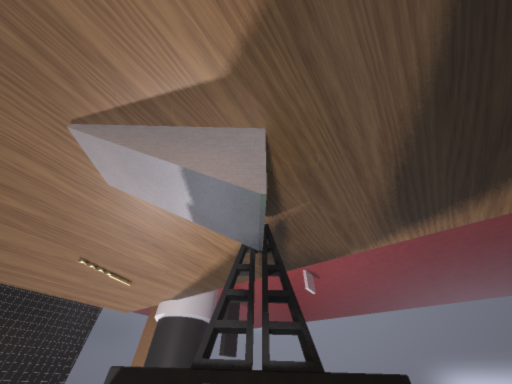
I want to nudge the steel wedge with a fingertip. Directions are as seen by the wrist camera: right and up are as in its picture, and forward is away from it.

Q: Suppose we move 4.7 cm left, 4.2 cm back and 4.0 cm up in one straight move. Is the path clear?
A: No.

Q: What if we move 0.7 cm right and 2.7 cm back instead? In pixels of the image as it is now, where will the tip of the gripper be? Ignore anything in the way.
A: (271, 233)

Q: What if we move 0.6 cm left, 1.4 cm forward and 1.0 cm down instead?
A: (251, 235)
